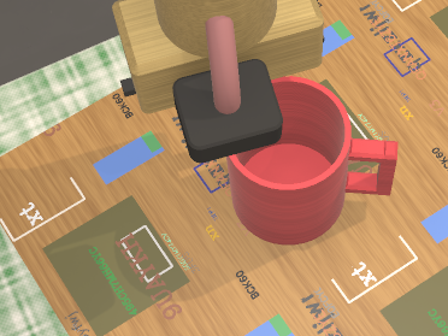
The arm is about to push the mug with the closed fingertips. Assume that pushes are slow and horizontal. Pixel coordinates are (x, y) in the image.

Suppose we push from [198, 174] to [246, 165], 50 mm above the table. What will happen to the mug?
It slides along with almost no turn.
